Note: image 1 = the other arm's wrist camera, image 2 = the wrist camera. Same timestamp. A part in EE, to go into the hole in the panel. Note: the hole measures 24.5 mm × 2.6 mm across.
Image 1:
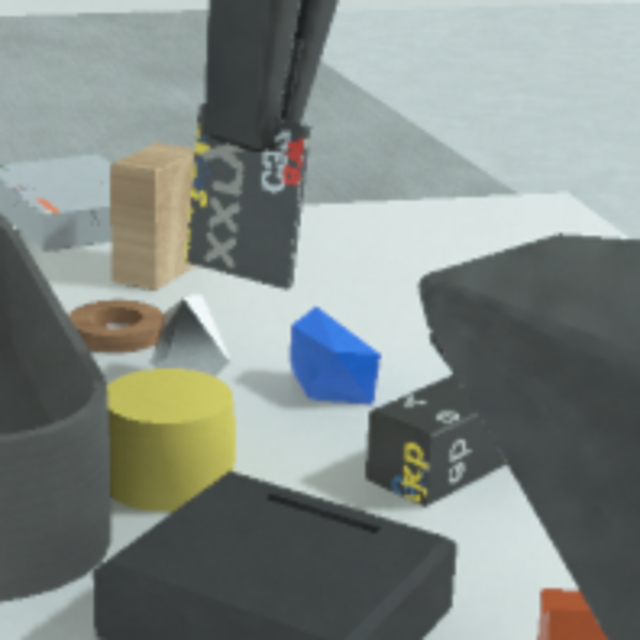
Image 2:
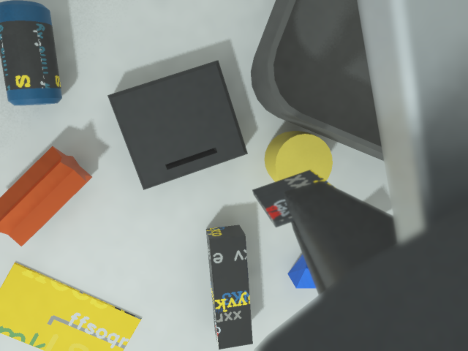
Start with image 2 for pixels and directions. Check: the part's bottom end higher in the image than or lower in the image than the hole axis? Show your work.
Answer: Leading end at (282,181), hole at (191,158)
Gap along the axis ≈ 37.9 mm
Pushed straight in, it lands at (259,167)
Its miss has a component of 10.8 px down in the image
Scale that way ≈ 2.12 px/mm
Offset = 10.8 / 2.12 = 5.1 mm
Answer: Lower

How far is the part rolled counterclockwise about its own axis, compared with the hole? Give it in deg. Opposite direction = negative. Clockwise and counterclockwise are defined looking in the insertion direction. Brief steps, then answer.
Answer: Across its leading end, its midline runs from (252,192) to (311,171)
Matched to the hole, that would run from (252,192) to (311,171)
So it's rolled about 0°
Answer: 0

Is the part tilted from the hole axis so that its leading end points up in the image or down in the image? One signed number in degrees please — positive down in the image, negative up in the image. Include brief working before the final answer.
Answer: Leading end at (282,181)
10 mm back along its center line: (290,189)
If it were straight, that would be at (290,186)
The difference has a component of 3.2 px down in the image
At about 2.74 px/mm, that's 3.2 / 2.74 = 1.2 mm
Its tail end leans asin(1.2 / 10) = 7° that way, so its leading end points up in the image
Answer: -7

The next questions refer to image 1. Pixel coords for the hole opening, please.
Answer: (321,513)

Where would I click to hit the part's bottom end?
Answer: (237,275)

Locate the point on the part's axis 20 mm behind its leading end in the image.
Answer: (248,176)

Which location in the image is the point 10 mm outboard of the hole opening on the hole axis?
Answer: (323,467)

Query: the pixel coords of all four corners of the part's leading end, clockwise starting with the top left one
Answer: (184,263), (190,261), (292,288), (287,290)

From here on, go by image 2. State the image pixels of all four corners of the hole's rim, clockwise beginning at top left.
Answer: (165,164), (215,147), (217,152), (167,169)

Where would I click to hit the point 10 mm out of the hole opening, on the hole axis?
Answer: (193,161)

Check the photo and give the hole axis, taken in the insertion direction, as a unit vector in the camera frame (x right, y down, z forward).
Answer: [-0.17, -0.15, 0.97]

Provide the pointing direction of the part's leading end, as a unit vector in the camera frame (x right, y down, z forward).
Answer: [-0.17, -0.27, 0.95]

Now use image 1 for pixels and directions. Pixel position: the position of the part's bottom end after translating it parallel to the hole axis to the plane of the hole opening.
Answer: (235,446)

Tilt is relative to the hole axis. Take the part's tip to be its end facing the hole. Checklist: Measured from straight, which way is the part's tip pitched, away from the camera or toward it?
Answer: The tip is pitched 5° toward the camera.
